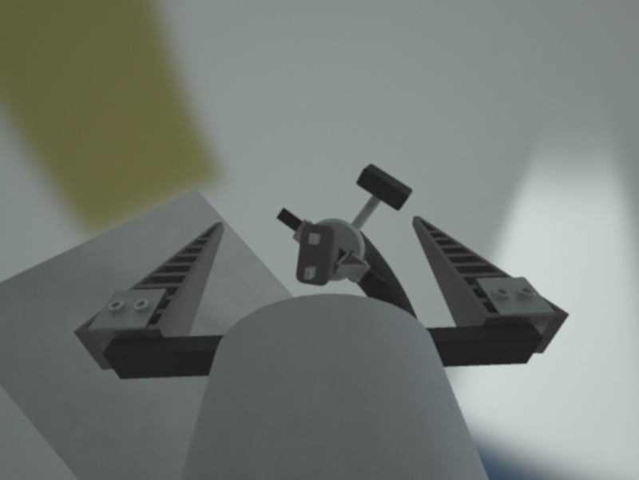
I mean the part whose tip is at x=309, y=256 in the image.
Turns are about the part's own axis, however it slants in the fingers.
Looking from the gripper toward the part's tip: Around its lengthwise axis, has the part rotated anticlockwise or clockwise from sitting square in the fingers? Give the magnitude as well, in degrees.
28° clockwise
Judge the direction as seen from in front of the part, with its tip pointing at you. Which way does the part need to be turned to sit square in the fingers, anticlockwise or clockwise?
Clockwise
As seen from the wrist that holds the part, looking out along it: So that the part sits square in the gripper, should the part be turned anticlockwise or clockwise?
Anticlockwise
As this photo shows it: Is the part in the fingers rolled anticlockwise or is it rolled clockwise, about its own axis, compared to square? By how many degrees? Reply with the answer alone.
28° anticlockwise
